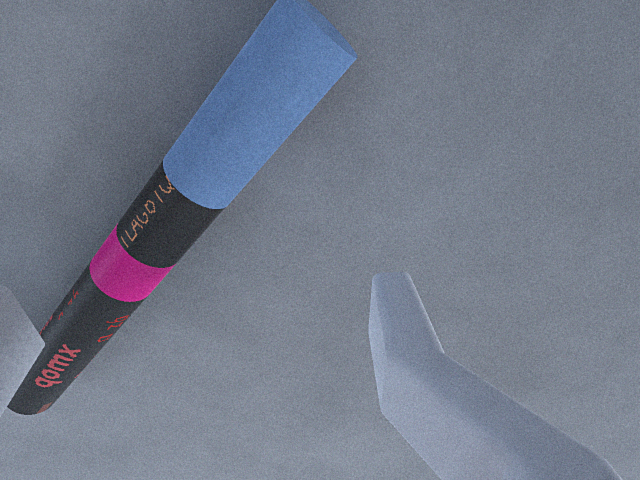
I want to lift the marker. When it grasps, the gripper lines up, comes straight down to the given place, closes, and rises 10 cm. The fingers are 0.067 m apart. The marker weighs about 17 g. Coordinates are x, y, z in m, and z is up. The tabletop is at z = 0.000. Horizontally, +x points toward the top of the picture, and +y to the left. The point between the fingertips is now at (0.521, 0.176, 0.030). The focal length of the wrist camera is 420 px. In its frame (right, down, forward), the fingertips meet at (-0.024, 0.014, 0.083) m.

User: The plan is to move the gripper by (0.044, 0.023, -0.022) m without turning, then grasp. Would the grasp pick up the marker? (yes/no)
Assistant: no
